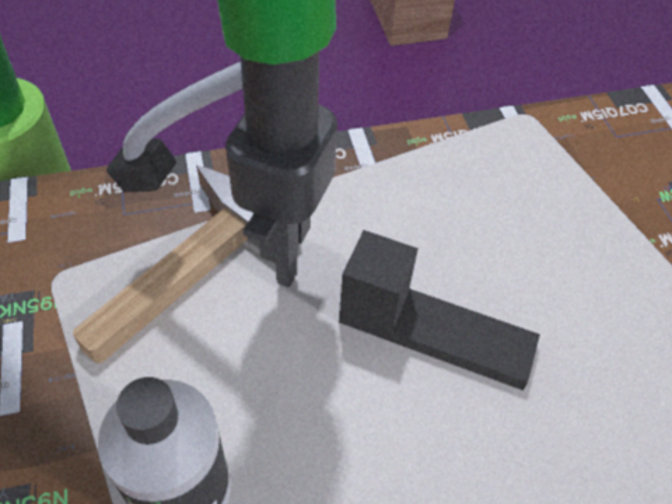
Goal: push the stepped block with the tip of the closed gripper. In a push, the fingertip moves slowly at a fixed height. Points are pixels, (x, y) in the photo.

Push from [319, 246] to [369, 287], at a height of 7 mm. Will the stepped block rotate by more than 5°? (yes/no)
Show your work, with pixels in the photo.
In the photo, it goes mostly right.
The center of mass is at [406, 304]. Projected to the push's height, it's at [404, 316].
The push's line passes through the center of mass.
Pushing right, through the center of mass, slides it with almost no turn.
Answer: no
